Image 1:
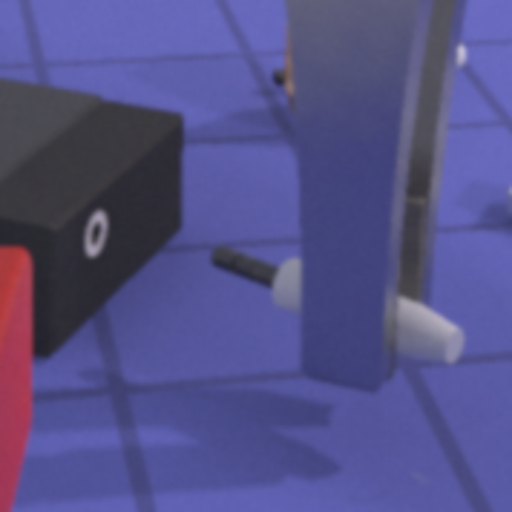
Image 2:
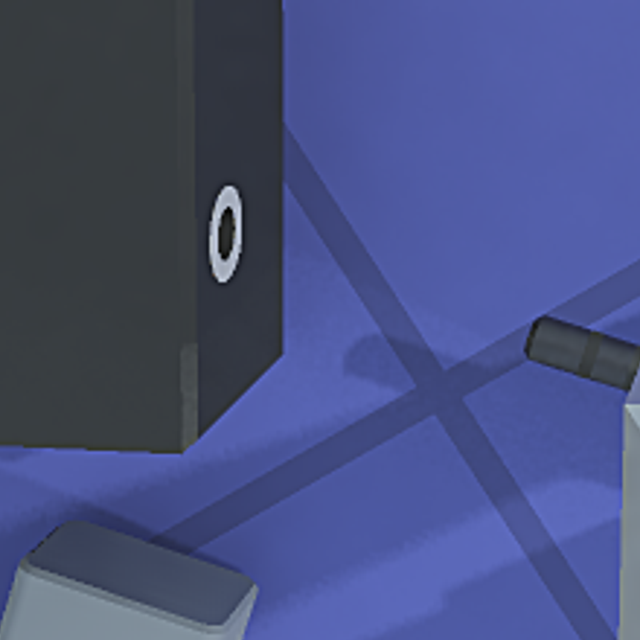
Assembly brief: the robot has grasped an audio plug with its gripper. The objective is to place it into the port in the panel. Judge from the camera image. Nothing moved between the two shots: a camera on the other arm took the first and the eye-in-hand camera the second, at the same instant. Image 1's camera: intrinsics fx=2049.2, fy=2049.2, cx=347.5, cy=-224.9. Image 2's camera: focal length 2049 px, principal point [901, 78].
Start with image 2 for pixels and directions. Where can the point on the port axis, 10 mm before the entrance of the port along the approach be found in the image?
[360, 240]
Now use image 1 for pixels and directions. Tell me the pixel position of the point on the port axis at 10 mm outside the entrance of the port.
[152, 244]
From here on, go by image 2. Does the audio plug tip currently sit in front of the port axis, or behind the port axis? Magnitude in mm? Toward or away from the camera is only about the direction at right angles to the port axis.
in front, 2 mm
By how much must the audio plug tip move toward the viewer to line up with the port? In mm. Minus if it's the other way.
-2
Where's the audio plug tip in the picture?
[529, 335]
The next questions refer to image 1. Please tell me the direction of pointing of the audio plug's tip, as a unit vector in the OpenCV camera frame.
[-0.81, -0.17, 0.56]
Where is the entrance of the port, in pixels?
[95, 233]
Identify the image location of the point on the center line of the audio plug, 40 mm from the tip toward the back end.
[431, 337]
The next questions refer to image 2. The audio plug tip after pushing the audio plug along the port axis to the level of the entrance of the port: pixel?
[211, 320]
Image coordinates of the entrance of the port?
[226, 233]
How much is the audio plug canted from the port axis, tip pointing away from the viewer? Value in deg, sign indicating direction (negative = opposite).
-5
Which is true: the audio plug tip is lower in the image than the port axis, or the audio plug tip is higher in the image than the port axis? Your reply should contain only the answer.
lower
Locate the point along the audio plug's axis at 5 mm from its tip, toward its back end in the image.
[594, 356]
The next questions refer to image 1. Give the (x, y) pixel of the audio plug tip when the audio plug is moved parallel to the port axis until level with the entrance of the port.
[79, 228]
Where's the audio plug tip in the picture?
[215, 255]
